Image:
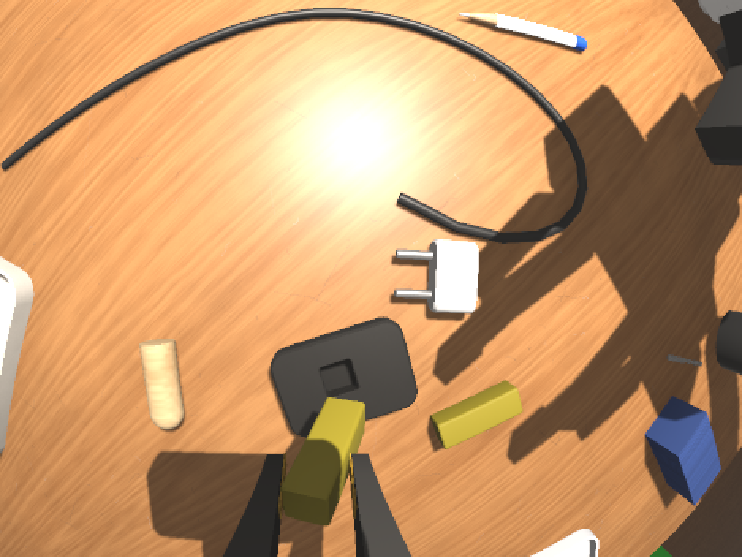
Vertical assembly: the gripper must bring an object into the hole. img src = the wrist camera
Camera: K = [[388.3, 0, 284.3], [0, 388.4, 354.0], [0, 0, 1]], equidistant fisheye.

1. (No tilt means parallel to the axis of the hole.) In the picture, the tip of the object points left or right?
right
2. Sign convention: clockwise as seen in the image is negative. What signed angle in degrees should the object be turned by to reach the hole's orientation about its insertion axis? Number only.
16.7
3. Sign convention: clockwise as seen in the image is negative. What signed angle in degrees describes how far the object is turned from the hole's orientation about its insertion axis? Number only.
-16.7
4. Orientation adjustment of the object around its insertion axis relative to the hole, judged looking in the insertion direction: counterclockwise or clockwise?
counterclockwise
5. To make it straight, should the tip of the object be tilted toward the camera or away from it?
The tip should be tilted 14.3° away from the camera.
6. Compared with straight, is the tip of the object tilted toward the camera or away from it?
The tip is tilted 14.3° toward the camera.
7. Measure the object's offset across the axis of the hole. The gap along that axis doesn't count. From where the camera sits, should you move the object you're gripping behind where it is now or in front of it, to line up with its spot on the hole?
In front
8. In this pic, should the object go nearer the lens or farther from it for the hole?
Nearer
